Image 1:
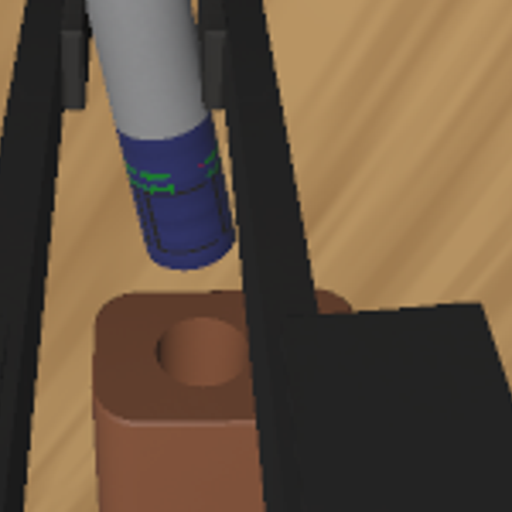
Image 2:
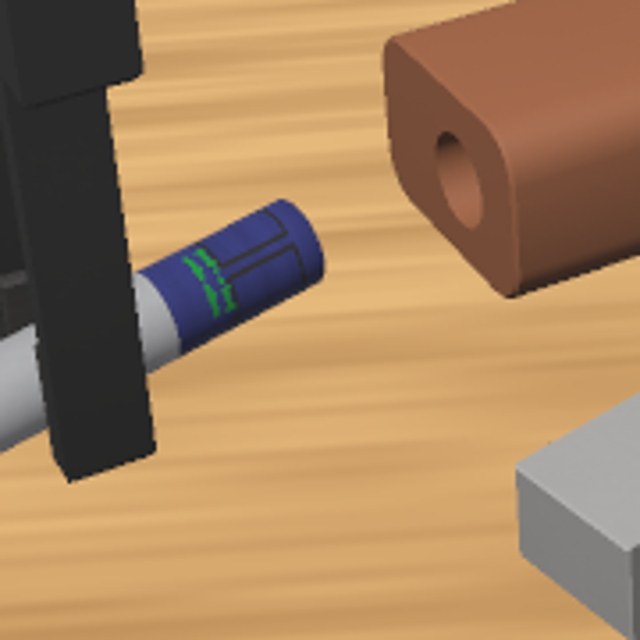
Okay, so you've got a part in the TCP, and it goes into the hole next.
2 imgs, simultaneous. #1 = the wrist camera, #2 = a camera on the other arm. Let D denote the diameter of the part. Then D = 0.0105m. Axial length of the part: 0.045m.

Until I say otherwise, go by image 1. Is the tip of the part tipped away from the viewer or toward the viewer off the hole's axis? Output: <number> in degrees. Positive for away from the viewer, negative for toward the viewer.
-3
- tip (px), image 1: [191, 242]
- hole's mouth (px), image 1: [202, 351]
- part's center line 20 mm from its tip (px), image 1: [161, 107]
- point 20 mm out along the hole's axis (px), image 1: [208, 248]
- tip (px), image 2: [301, 239]
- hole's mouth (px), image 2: [458, 180]
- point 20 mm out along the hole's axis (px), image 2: [303, 229]
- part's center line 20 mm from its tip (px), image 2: [150, 318]
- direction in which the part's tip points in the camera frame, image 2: [0.80, -0.35, 0.48]
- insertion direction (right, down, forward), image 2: [0.90, -0.23, 0.36]
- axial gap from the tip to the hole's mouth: 21.1 mm
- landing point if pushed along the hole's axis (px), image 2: [466, 187]
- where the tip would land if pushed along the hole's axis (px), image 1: [187, 351]
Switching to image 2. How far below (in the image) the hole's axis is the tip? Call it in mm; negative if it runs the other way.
1.1
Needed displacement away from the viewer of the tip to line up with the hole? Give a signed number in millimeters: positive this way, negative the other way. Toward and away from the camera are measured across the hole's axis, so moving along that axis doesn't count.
1.6
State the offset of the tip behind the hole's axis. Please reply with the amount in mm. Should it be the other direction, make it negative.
-1.6
